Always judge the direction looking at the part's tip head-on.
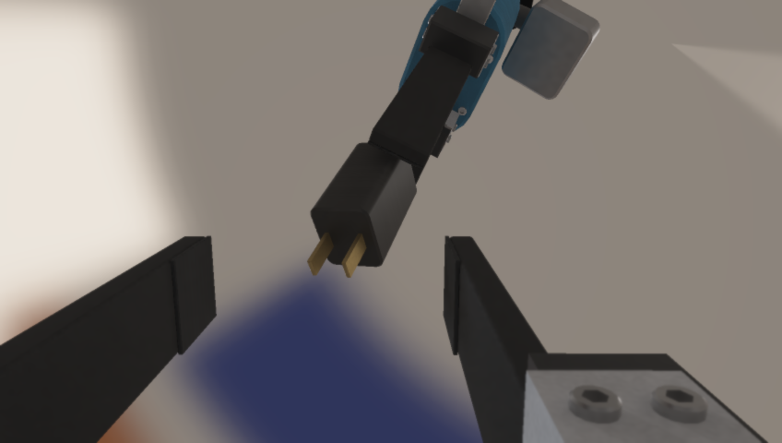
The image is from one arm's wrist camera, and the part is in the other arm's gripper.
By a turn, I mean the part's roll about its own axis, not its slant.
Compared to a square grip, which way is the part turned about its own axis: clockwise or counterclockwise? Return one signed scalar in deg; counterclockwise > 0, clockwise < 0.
32
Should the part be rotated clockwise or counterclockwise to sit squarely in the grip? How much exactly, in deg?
clockwise, 32 deg
